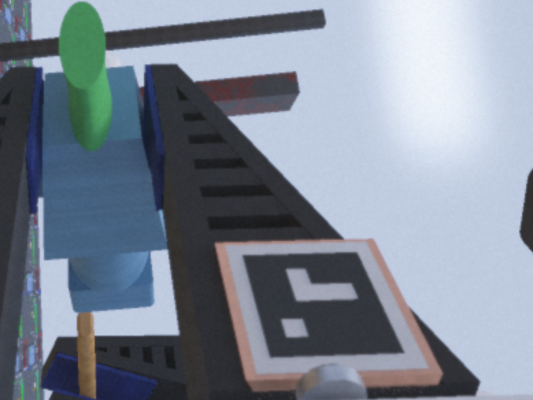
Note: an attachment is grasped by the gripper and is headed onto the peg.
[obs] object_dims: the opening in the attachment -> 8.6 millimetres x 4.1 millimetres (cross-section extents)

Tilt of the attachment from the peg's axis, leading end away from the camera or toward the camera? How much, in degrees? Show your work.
If it were straight, the attachment would be seen about 49° from end-on
It's seen about 31° from end-on
Its rear end leans 49 - 31 = 18° toward the camera, so its leading end points away from the camera
So: away, 18°
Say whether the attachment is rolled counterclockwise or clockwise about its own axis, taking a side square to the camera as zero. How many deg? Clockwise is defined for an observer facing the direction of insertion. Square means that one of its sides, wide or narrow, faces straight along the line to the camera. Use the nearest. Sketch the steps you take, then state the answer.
Across its leading end, its midline runs from (72, 265) to (150, 258)
Square to the camera, that would run from (72, 267) to (149, 256)
So it's rolled about 4° clockwise
So: clockwise, 4°
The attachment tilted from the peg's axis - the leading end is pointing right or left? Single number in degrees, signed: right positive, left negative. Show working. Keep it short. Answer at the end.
Leading end at (111, 262)
50 mm back along its center line: (87, 79)
If it were straight, that would be at (108, 24)
The difference has a component of 22.8 px left
At about 6.38 px/mm, that's 22.8 / 6.38 = 3.6 mm
Its rear end leans asin(3.6 / 50) = 4° that way, so its leading end points right
So: 4
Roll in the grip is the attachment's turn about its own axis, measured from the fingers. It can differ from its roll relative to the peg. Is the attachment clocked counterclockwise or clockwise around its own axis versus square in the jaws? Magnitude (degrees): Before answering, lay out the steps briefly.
Across its leading end, its midline runs from (72, 265) to (150, 258)
Square in the fingers, that would run from (72, 264) to (150, 259)
So it's rolled about 1° counterclockwise
So: counterclockwise, 1°
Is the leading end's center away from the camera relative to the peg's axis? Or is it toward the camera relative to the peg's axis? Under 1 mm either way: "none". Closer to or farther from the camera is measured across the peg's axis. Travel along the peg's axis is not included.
none
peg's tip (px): (85, 323)
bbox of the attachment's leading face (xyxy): [71, 215, 155, 314]
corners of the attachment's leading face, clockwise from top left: (71, 221), (145, 215), (155, 307), (72, 314)
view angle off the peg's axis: 44°
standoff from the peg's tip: 14.7 mm
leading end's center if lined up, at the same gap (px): (83, 265)
